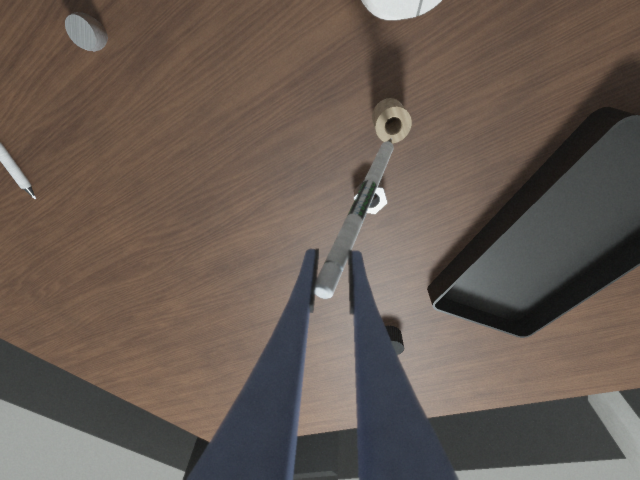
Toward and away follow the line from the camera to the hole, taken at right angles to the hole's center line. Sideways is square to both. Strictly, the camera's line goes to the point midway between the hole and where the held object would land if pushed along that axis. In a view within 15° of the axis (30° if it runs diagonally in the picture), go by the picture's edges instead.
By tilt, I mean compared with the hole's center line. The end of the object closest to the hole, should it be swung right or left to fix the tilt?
It should be swung left.
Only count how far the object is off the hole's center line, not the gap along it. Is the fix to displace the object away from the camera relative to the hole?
No
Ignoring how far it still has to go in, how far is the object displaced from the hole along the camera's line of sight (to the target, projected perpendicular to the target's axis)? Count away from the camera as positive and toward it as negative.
+5.5 mm
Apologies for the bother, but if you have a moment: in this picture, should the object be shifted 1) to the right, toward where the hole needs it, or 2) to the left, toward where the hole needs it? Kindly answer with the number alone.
1
